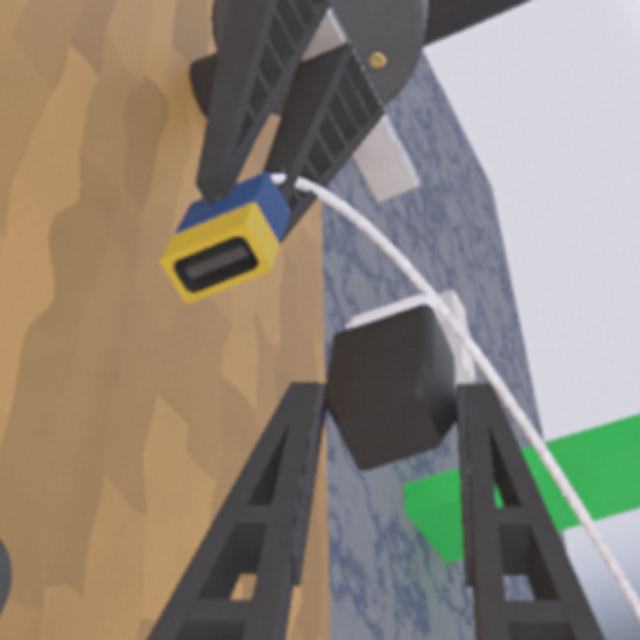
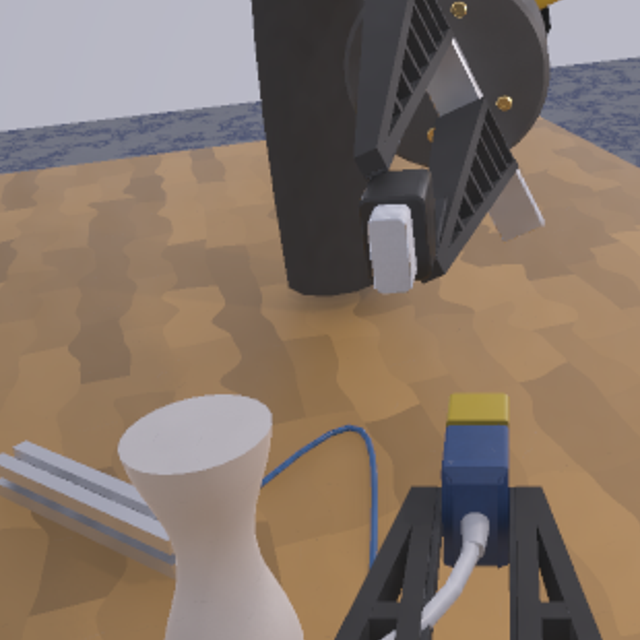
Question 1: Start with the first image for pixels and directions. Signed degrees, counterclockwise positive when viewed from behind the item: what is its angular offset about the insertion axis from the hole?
-4

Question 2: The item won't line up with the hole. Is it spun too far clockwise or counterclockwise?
It's spun 4° too far clockwise.

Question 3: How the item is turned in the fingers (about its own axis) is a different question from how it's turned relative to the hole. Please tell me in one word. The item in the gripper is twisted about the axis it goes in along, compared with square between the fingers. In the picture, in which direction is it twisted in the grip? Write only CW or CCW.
CCW

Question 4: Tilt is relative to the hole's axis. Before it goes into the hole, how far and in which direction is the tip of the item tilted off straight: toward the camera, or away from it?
2° away from the camera

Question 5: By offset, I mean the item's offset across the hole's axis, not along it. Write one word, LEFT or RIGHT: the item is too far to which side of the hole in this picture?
RIGHT

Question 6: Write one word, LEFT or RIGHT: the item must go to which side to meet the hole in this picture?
LEFT
